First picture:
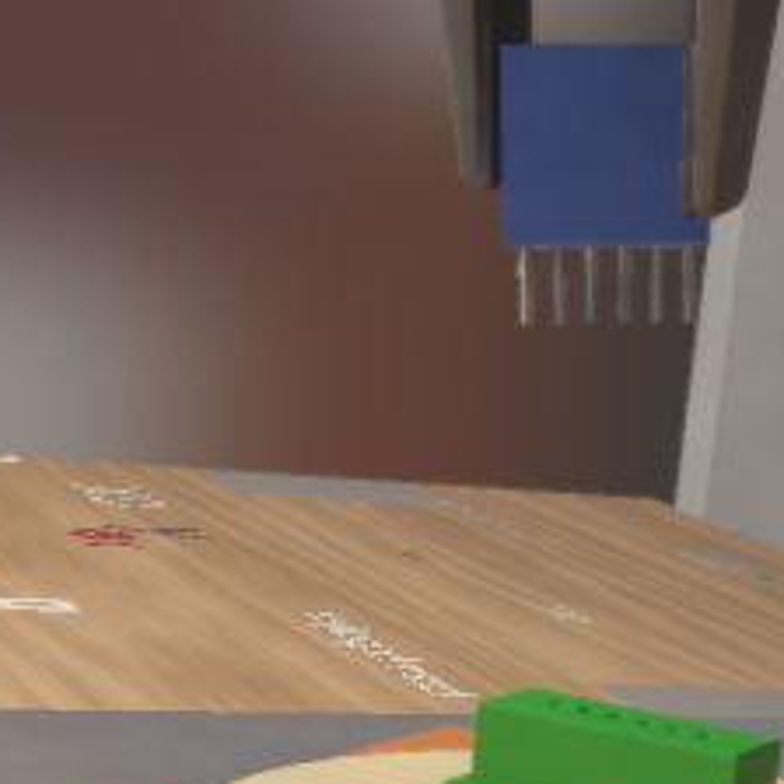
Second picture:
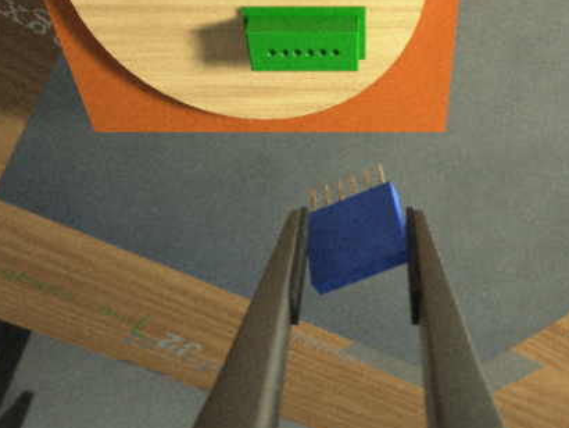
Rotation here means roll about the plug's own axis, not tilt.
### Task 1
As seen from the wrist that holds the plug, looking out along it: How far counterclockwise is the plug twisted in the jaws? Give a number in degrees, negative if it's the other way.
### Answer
22
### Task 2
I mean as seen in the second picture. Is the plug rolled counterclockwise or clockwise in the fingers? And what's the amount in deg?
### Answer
counterclockwise, 22°
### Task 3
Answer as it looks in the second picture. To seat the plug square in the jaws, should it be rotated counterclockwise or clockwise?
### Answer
clockwise
